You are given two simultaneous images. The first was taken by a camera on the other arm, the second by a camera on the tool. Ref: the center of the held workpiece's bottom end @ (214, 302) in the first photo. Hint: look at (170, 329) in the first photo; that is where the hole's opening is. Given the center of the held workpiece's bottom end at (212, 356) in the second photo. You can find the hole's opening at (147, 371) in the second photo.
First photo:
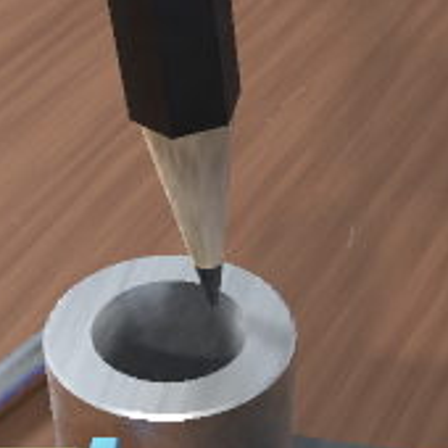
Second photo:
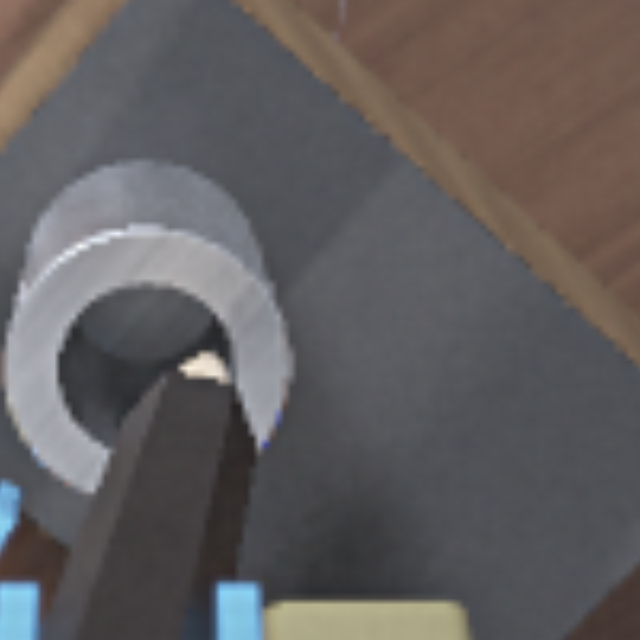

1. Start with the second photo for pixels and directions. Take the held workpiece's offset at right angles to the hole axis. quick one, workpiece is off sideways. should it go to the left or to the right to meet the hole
to the left
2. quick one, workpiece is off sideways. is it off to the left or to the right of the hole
to the right
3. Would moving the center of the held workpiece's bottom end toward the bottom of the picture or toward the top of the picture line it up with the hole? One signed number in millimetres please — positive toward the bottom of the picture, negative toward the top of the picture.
1.5
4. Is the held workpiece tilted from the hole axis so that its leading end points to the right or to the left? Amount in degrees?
right, 6°
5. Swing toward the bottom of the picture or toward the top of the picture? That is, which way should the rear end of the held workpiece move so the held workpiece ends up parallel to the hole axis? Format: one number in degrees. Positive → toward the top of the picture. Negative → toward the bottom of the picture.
1
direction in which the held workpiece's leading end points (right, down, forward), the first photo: [0.04, 0.68, 0.73]
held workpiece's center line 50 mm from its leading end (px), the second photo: (162, 533)
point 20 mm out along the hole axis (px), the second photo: (149, 430)
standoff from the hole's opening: 0.2 mm
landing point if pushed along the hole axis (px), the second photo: (212, 355)
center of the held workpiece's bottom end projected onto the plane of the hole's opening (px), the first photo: (214, 304)
